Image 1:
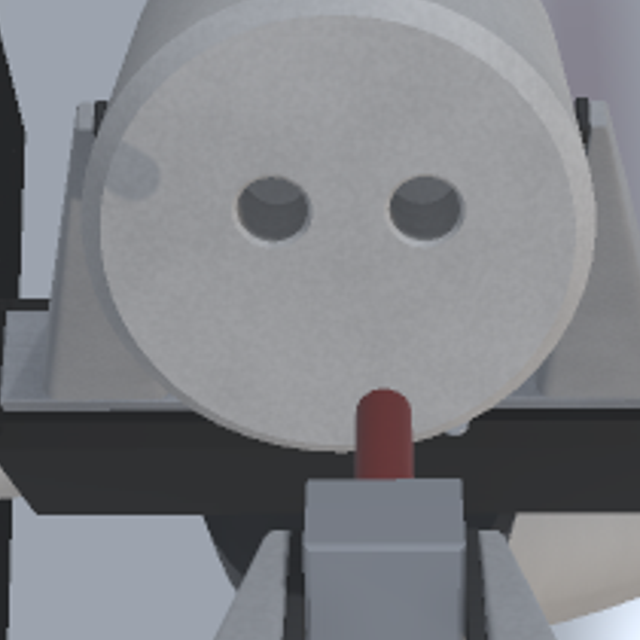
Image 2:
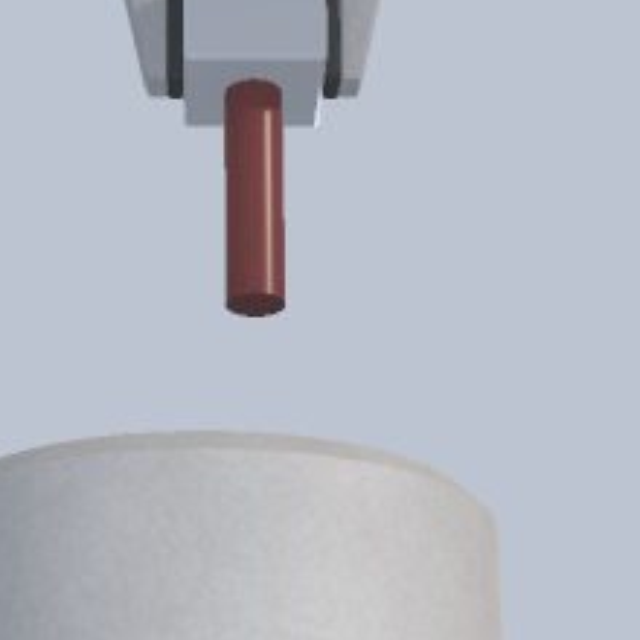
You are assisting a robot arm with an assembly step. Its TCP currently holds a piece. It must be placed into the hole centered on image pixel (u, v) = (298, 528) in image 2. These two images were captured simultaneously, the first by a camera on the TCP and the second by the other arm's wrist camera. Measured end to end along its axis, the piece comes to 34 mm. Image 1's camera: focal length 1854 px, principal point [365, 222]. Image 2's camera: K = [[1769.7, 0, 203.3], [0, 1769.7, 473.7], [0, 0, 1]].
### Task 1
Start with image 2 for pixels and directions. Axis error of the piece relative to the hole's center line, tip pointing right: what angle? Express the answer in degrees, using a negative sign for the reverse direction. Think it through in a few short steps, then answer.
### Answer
Tip at [255, 305]
30 mm back along its center line: [252, 34]
If it were straight, that would be at [252, 34]
The difference has a component of 0.0 px right
At about 9.8 px/mm, that's 0.0 / 9.8 = 0.0 mm
Its tail end leans asin(0.0 / 30) = 0° that way
=> 0
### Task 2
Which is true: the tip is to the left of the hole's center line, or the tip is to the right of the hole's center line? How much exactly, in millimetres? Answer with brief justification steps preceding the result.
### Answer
Tip at [255, 305], hole at [298, 528]
Gap along the axis ≈ 18.2 mm
Pushed straight in, it lands at [257, 484]
Its miss has a component of 40.7 px left
Scale that way ≈ 10.25 px/mm
Offset = 40.7 / 10.25 = 4.0 mm
=> Left, 4.0 mm
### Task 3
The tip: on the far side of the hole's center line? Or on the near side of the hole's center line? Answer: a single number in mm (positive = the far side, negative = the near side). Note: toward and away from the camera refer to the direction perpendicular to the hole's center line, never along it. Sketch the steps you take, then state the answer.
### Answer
Image 2: tip at [255, 305], hole at [298, 528]
Image 1: tip at [383, 412], hole at [424, 211]
Let g be the gap along the axis, d the offset away from image 2's camera, and s the offset to the right in image 2
s ≈ -4.0 mm
In image 2 it looks 21.7 mm out along the axis: 0.96 g - 0.28 d = 21.7
In image 1 it looks 20.9 mm out along the axis: 0.42 g - 0.9 d + 0.09 s = 20.9
Solving: g = 18.2 mm, d = -15.1 mm
=> -15.1
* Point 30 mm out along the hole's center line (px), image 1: [431, 341]
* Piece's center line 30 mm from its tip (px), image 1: [384, 584]
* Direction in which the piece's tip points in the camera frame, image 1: [0.01, -0.42, 0.91]
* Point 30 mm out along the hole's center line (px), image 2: [293, 259]
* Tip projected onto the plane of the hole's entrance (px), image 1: [383, 330]
